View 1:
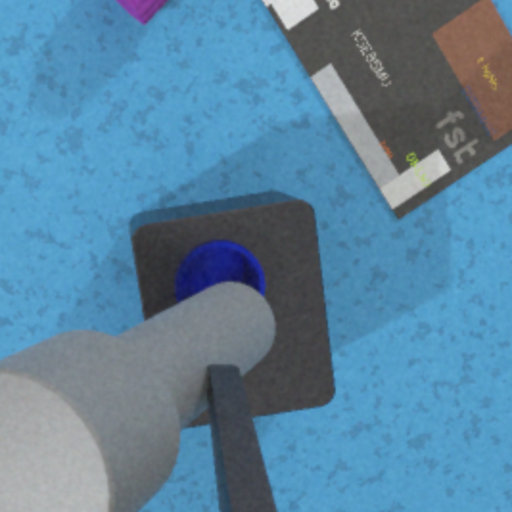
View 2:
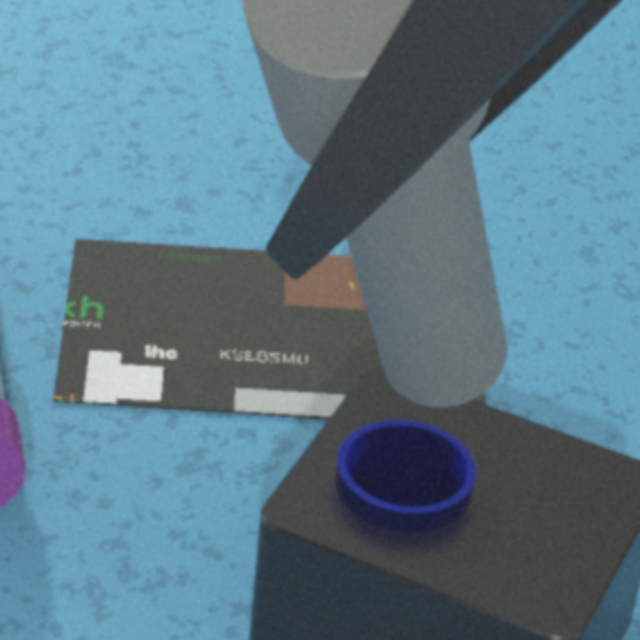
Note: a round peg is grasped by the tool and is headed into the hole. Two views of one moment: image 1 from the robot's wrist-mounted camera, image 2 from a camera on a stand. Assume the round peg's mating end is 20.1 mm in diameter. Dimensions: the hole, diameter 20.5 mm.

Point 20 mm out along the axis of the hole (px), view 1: [230, 302]

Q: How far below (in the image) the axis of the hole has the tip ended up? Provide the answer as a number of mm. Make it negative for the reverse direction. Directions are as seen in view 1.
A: +4
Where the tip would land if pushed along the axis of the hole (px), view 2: [426, 476]
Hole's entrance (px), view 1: [220, 286]
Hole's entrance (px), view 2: [406, 465]
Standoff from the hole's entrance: 26 mm
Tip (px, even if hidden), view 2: [445, 355]
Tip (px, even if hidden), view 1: [233, 324]

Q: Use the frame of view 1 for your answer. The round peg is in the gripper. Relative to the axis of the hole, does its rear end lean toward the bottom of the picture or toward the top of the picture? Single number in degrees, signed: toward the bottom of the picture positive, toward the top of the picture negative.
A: +0.2

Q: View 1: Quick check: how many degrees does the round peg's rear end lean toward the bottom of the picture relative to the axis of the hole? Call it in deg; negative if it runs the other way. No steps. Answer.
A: +0.2
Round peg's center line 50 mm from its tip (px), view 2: [403, 181]
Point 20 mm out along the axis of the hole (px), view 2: [419, 373]

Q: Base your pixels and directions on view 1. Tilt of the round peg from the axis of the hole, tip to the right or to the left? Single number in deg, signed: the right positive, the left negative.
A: +25.6

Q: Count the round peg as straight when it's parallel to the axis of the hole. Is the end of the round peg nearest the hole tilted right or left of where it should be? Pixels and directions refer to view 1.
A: right
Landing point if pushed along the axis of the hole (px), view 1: [219, 301]
